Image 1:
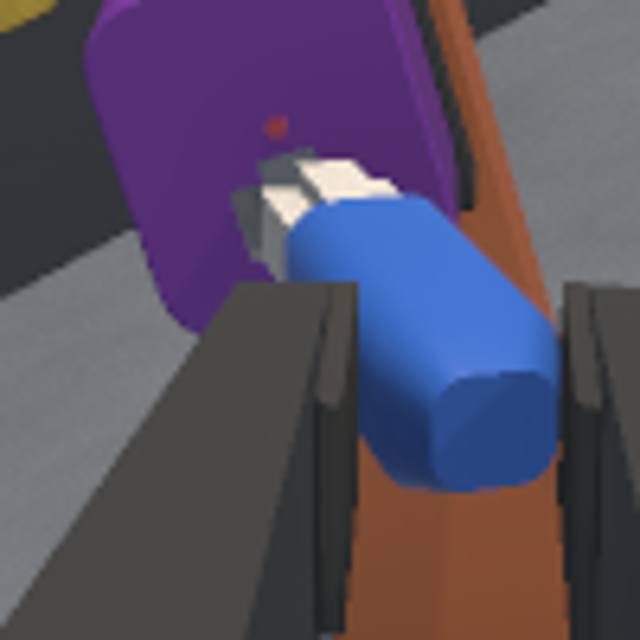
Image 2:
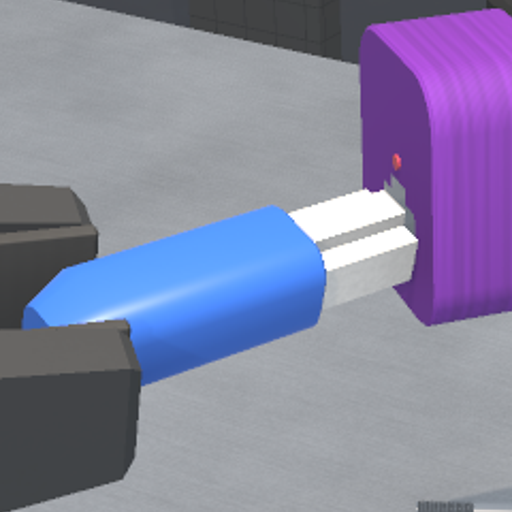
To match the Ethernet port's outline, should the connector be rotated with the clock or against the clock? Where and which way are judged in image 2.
against
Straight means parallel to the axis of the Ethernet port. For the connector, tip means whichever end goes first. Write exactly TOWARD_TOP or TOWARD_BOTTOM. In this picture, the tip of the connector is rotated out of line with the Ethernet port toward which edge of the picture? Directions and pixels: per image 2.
TOWARD_TOP
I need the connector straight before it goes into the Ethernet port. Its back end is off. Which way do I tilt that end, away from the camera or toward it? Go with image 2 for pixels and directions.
Away from the camera.
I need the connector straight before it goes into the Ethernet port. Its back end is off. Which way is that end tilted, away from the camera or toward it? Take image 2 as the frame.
Toward the camera.
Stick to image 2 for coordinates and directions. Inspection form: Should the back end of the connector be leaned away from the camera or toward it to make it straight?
The back end should be leaned 15.7° away from the camera.
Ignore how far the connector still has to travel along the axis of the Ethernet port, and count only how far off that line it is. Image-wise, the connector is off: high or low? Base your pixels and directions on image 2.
Low
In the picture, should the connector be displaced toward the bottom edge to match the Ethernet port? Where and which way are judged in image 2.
No
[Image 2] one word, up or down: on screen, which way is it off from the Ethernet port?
down
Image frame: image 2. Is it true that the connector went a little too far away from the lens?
No
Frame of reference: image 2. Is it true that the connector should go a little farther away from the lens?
Yes
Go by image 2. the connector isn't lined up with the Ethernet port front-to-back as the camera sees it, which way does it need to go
back, away from the camera
